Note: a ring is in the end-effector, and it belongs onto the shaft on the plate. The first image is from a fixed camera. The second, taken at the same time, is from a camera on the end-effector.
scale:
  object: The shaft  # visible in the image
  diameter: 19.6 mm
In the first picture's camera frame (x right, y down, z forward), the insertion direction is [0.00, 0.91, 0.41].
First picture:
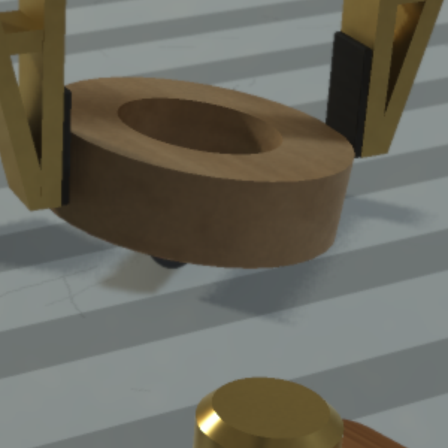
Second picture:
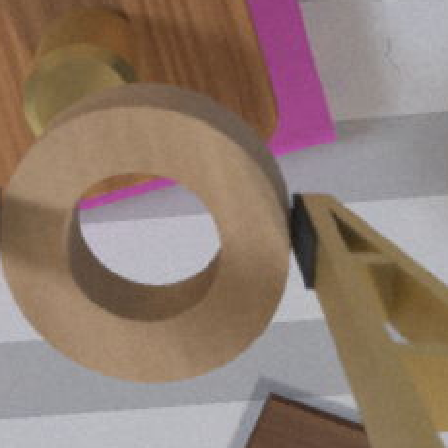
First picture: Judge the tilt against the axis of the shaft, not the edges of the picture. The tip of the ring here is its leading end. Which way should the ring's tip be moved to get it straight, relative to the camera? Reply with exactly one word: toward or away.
away

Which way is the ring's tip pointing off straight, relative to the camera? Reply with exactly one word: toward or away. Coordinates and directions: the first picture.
toward

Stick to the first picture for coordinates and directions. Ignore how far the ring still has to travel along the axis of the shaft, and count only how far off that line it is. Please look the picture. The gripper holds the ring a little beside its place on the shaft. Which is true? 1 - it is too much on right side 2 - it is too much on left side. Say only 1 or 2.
2

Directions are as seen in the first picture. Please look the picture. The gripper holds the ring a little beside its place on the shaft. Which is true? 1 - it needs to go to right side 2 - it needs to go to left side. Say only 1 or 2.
1

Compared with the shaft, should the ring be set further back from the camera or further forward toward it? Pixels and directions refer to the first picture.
Further forward
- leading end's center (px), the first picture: (183, 206)
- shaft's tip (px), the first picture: (270, 406)
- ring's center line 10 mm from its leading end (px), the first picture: (198, 133)
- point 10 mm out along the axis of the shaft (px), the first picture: (277, 341)
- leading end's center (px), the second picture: (151, 215)
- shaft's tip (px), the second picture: (82, 104)
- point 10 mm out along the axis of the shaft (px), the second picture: (79, 124)
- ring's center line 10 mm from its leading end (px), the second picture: (142, 244)
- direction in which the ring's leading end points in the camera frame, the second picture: [0.17, -0.20, 0.96]
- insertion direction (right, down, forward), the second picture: [0.03, -0.20, 0.98]
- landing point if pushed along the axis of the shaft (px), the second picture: (150, 149)
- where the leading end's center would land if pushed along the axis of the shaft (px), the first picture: (170, 393)
